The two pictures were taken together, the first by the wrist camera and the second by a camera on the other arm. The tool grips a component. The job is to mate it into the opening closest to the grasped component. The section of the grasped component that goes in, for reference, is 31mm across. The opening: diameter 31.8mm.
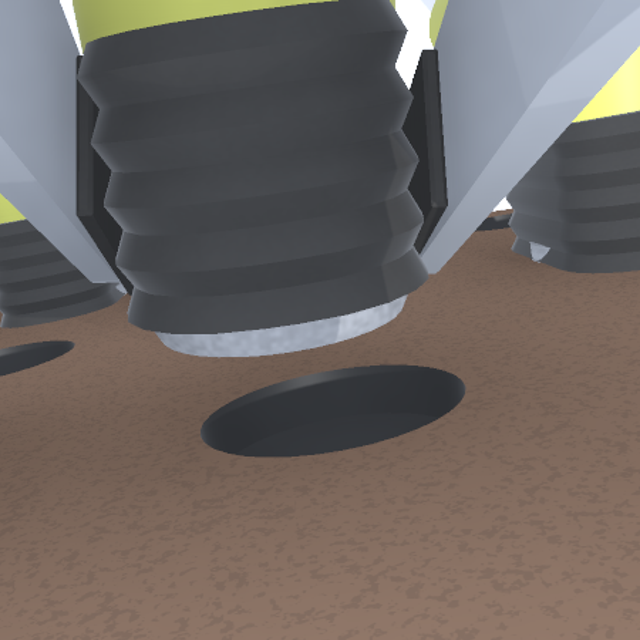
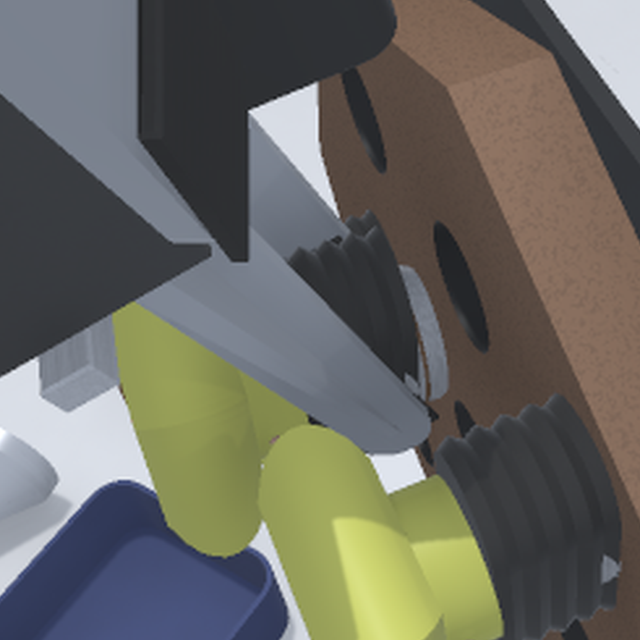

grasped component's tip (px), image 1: [281, 317]
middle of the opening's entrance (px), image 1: [331, 405]
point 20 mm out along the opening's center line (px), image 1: [300, 238]
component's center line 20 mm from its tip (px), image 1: [256, 148]
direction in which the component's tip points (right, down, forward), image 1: [0.13, 0.93, 0.33]
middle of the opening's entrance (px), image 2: [460, 287]
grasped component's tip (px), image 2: [425, 330]
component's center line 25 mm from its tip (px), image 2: [319, 361]
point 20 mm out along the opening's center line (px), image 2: [378, 318]
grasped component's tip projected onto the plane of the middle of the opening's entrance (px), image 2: [468, 314]
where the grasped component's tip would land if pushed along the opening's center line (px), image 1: [297, 399]
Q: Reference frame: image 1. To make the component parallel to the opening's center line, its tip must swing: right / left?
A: right
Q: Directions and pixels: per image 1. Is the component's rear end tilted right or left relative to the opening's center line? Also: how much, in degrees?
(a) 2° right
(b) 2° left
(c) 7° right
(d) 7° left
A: a
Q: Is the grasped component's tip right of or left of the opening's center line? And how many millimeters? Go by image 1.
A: left, 3.9 mm
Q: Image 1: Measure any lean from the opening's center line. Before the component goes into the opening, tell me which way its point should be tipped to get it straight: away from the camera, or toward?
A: Toward
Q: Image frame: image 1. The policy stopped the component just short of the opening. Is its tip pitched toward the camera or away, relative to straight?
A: Its tip is pitched away from the camera.
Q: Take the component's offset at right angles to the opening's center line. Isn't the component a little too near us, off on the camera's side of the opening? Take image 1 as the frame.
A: No
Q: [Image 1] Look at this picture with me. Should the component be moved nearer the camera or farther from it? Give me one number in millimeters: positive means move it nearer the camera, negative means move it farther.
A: +5.1 mm
